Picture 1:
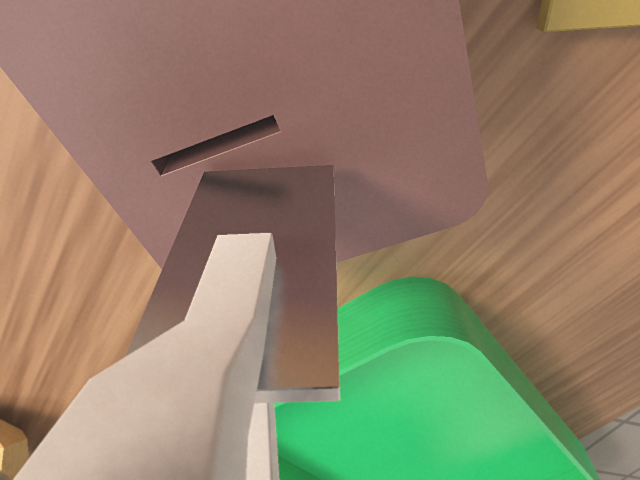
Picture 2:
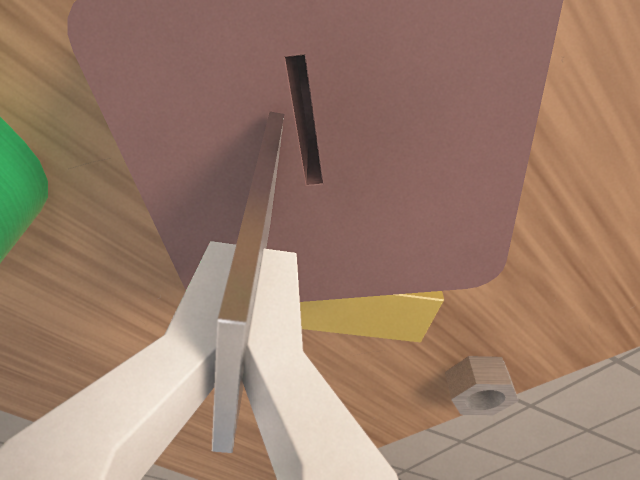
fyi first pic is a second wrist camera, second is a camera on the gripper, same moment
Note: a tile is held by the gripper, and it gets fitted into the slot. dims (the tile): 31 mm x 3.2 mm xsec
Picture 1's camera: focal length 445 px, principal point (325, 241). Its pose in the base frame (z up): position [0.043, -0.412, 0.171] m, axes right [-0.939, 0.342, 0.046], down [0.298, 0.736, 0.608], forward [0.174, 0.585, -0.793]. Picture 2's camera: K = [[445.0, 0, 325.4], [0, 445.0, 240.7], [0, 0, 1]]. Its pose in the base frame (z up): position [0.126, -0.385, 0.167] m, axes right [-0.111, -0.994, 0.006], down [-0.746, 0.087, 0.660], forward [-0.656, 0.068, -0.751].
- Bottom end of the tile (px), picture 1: (269, 173)
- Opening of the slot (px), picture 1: (215, 146)
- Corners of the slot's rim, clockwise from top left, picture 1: (151, 161), (273, 115), (280, 131), (161, 175)
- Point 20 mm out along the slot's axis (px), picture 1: (200, 190)
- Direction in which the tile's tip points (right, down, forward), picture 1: [0.00, -0.62, 0.78]
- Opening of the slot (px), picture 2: (305, 127)
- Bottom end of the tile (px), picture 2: (270, 173)
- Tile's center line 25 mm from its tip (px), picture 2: (257, 237)
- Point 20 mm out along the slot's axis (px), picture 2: (302, 174)
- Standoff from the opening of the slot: 0.003 m
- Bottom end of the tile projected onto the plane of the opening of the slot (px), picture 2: (270, 167)
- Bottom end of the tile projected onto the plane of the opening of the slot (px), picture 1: (270, 168)
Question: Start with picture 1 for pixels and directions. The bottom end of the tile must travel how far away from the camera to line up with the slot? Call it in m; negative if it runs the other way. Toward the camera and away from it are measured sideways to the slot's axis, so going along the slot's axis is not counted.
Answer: -0.002
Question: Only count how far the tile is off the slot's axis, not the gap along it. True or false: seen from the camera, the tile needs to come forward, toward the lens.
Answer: True
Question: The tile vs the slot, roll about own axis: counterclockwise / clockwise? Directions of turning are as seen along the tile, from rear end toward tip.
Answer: Clockwise
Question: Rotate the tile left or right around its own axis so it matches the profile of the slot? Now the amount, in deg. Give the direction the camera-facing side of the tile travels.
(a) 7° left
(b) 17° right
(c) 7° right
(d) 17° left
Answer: d
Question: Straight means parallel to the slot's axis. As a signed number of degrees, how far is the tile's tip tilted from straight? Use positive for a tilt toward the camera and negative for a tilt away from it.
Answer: +2°
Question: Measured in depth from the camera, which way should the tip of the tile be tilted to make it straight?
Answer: Away from the camera
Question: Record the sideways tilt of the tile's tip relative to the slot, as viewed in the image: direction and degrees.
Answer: Right, 2°
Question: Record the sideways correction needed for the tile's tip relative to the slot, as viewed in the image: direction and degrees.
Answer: Left, 2°
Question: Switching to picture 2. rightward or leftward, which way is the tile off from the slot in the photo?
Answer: leftward
